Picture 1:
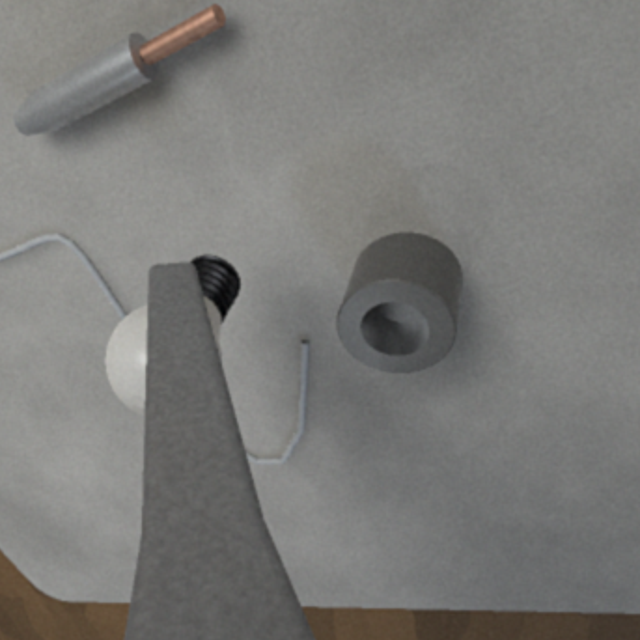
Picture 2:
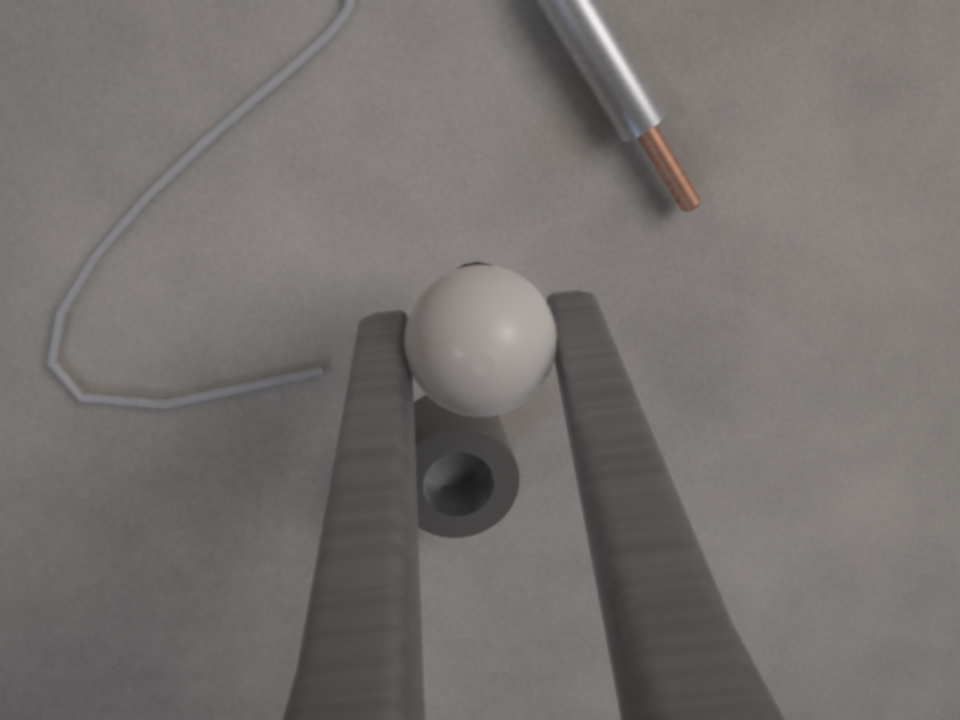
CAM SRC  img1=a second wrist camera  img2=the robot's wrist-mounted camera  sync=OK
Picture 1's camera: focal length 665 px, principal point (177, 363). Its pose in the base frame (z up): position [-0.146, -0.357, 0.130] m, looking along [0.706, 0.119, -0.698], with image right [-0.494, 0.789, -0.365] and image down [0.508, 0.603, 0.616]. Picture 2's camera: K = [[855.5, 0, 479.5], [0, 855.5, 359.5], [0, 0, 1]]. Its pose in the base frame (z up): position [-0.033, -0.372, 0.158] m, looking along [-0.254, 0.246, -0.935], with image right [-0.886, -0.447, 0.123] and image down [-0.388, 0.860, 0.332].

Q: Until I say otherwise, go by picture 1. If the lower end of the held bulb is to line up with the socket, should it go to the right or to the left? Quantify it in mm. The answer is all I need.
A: Right, 36.7 mm

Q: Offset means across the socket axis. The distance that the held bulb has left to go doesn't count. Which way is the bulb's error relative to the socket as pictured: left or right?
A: Left

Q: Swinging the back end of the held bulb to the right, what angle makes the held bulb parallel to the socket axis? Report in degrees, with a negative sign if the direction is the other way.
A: 0.8

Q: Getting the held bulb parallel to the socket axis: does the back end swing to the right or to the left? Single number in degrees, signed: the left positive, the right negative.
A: -0.8

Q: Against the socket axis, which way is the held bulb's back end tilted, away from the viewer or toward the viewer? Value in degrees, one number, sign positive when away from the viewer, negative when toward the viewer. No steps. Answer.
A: 5.4
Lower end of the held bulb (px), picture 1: (214, 277)
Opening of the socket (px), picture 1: (394, 329)
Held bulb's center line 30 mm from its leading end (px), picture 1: (152, 379)
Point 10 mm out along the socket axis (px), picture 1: (386, 360)
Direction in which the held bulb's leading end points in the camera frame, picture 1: [0.39, -0.67, 0.63]
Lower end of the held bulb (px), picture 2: (475, 296)
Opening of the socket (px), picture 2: (458, 484)
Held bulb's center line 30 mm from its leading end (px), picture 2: (481, 352)
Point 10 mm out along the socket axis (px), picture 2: (464, 512)
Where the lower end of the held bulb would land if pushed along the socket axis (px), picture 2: (472, 290)
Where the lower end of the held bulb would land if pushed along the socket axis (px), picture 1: (221, 266)

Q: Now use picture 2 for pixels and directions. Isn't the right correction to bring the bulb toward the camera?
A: No

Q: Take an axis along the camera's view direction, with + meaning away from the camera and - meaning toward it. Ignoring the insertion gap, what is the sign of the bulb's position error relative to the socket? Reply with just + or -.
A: -
